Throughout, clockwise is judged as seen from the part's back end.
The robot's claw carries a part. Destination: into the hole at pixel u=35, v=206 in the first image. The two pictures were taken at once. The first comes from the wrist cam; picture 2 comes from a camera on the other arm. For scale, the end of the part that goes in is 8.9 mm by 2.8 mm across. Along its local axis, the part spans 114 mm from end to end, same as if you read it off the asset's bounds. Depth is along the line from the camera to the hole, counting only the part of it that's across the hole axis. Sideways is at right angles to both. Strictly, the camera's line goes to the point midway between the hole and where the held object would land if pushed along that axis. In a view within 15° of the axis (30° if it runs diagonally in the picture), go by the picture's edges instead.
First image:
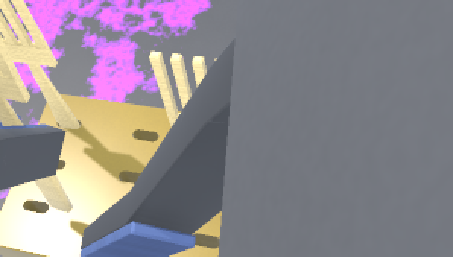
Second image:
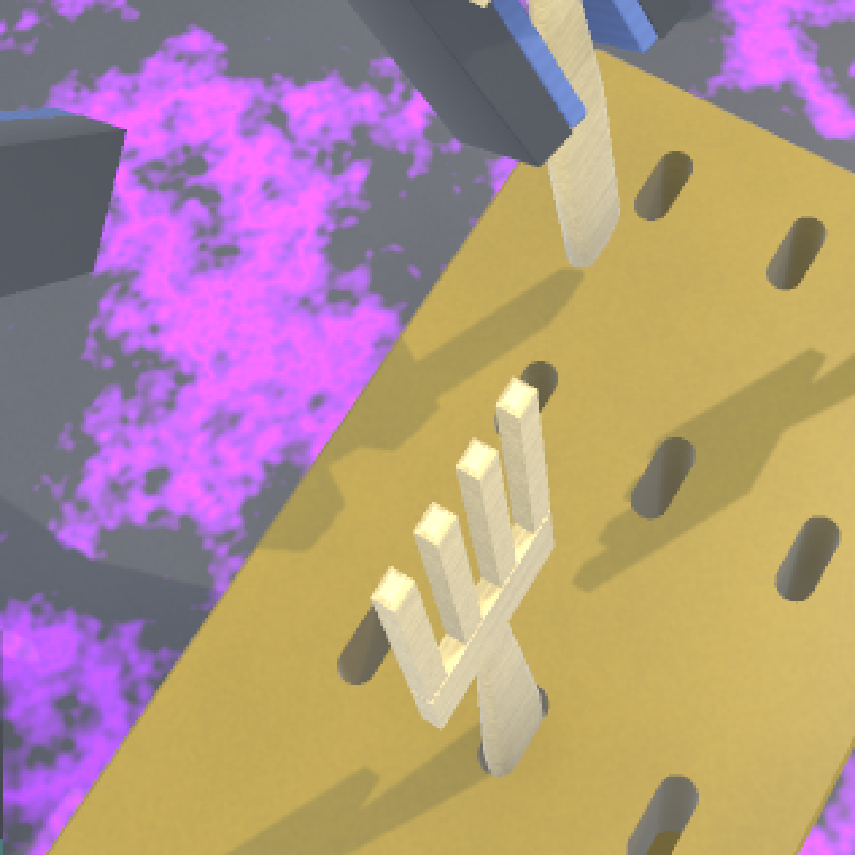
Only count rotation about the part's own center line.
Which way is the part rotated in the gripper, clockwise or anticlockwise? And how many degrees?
7.6° anticlockwise
